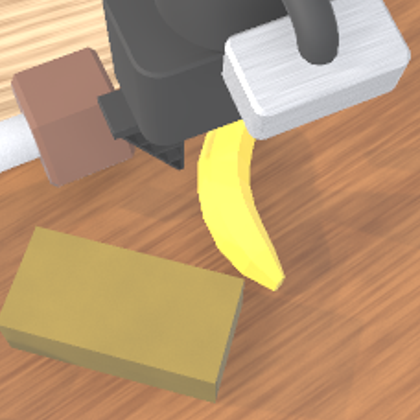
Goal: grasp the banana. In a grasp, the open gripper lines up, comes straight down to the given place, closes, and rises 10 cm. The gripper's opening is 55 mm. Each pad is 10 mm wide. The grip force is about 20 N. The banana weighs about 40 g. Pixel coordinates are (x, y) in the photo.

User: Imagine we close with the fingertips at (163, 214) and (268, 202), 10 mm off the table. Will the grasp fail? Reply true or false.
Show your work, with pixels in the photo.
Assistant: Way in: clear.
The fingers overlap it by 14 mm from their tips.
Width at the pads: 27 mm
Once gripped, the pads press on it head-on.
Weight: about 40 g
Center of mass: (233, 188), 12 mm horizontally from the middle of where it's gripped
The pads can hold that.
Answer: false
